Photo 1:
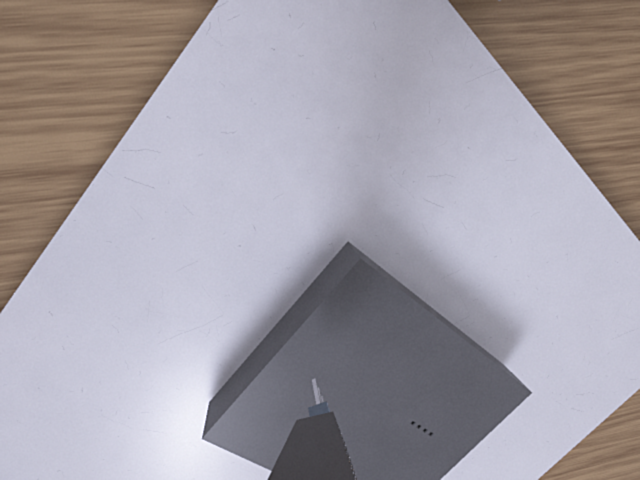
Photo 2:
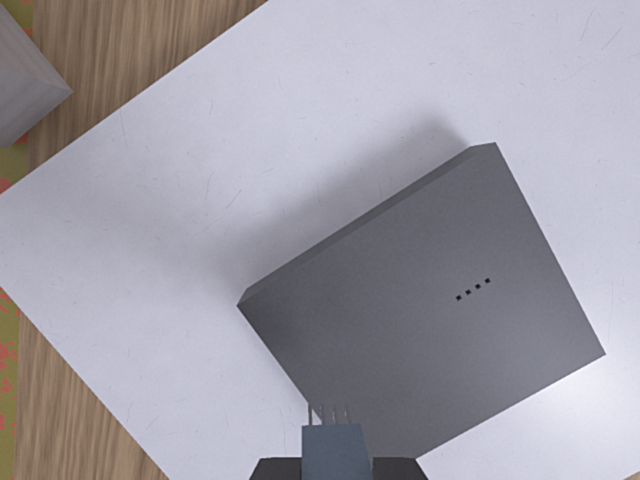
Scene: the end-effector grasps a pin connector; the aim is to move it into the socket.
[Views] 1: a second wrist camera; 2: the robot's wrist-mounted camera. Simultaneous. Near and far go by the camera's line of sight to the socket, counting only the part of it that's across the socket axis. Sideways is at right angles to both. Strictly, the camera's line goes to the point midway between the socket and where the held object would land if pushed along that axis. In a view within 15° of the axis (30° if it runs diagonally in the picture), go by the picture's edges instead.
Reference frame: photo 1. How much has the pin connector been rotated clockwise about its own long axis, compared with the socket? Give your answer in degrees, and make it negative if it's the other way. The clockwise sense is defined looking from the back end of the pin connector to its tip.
+33
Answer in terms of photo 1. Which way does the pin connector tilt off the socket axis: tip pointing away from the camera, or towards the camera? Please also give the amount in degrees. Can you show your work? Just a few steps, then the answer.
If it were straight, the pin connector would be seen about 43° from end-on
It's seen about 46° from end-on
Its back end leans 46 - 43 = 3° away from the camera, so its tip points towards the camera
Answer: 3 degrees towards
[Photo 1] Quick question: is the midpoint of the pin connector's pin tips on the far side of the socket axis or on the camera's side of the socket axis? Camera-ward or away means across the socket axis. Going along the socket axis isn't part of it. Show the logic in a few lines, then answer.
Photo 1: tip at [319, 393], socket at [422, 428]
Photo 2: tip at [327, 404], socket at [473, 289]
Let g be the gap along the axis, d the offset away from photo 1's camera, and s the offset to the right in photo 1
s ≈ -19.6 mm
In photo 1 it looks -13.9 mm out along the axis: 0.79 g + 0.61 d + 0.07 s = -13.9
In photo 2 it looks 37.5 mm across the axis (down is positive): -0.63 d - 0.78 s = 37.5
Solving: g = 11.4 mm, d = -35.3 mm
Answer: camera's side
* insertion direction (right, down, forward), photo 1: [-0.16, -0.31, 0.94]
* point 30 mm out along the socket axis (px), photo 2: [565, 357]
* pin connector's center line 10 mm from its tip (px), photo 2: [332, 441]
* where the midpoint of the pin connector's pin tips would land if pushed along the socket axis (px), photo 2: [326, 374]
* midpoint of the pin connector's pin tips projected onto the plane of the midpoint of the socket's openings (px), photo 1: [312, 359]
